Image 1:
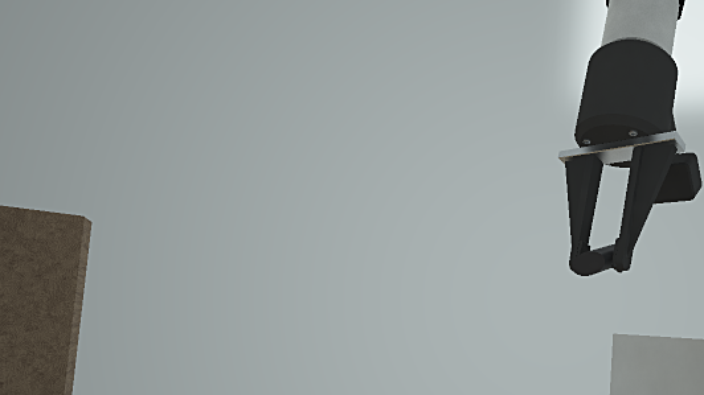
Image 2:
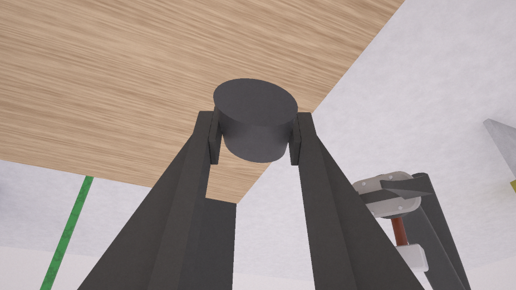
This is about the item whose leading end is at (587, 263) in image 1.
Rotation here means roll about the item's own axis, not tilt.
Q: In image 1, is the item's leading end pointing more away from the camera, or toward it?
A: Toward
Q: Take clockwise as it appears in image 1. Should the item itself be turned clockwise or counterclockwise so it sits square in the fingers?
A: Clockwise
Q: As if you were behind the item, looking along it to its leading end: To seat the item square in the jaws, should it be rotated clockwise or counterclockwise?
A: Counterclockwise
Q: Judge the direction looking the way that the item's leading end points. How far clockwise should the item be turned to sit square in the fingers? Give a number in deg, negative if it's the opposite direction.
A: -13
